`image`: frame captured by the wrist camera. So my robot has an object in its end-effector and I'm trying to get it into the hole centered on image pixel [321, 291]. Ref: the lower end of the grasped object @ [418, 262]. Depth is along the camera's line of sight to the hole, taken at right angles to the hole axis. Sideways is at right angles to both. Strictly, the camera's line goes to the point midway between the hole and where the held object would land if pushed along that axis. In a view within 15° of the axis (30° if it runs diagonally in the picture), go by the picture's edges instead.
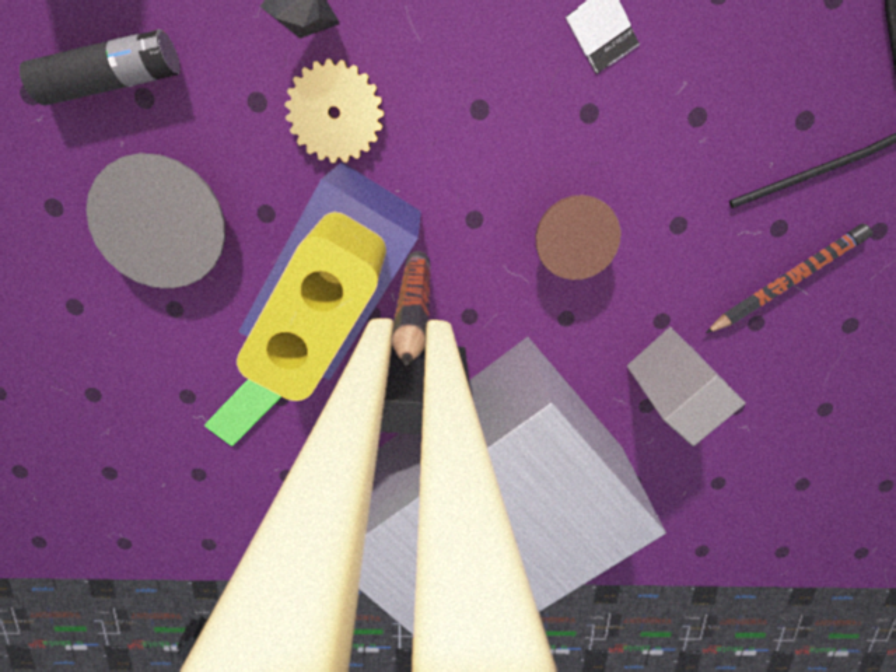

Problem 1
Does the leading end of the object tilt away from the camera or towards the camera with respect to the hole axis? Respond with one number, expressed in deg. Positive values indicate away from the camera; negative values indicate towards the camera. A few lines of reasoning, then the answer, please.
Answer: If it were straight, the object would be seen about 16° from end-on
It's seen about 13° from end-on
Its rear end leans 16 - 13 = 3° towards the camera, so its leading end points away from the camera
So: 3
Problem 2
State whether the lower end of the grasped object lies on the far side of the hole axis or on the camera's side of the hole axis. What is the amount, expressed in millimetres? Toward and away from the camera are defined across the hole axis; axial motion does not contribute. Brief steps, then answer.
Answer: Leading end at [418, 262], hole at [321, 291]
Gap along the axis ≈ 2.9 mm
Pushed straight in, it lands at [418, 260]
Its miss has a component of 61.4 px towards the camera
Scale that way ≈ 2.45 px/mm
Offset = 61.4 / 2.45 = 25.1 mm
So: Camera's side, 25.1 mm
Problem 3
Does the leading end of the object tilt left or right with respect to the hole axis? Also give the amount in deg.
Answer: Right, 1°
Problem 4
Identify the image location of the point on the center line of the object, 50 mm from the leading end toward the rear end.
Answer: [414, 298]
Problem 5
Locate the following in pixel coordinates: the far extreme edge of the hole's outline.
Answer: [315, 310]
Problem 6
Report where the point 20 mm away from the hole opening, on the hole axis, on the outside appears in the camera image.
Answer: [312, 308]
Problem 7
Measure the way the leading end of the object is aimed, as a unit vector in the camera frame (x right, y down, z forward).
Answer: [-0.02, -0.33, 0.94]
